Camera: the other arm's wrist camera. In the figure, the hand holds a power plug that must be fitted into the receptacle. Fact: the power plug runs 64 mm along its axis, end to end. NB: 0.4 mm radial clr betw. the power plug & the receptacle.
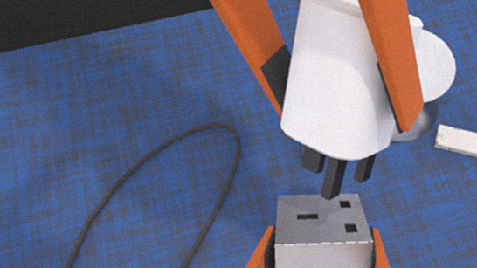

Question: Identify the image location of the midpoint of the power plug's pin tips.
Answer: (326, 177)
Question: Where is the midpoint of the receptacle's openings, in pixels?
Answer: (325, 216)
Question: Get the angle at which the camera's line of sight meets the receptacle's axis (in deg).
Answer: 63
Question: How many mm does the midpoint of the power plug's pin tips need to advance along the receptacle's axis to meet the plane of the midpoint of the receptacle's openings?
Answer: 20 mm
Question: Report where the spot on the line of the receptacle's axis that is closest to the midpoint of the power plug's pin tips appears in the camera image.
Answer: (326, 171)
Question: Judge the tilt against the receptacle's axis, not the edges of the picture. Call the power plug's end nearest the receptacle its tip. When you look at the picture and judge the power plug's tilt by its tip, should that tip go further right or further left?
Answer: The tip should go further right.
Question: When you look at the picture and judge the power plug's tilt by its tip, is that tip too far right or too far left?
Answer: The tip is too far left.
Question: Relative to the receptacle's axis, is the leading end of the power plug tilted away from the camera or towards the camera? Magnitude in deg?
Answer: 5 degrees away
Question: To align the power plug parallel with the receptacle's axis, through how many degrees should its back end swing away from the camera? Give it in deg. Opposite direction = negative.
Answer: 5
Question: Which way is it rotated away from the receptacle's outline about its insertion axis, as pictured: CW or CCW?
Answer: CW
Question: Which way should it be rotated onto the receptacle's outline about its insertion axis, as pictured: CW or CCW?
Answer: CCW
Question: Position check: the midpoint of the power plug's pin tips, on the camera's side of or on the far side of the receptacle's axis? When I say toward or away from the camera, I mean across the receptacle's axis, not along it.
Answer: Camera's side
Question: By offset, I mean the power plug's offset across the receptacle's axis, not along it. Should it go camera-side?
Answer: No.
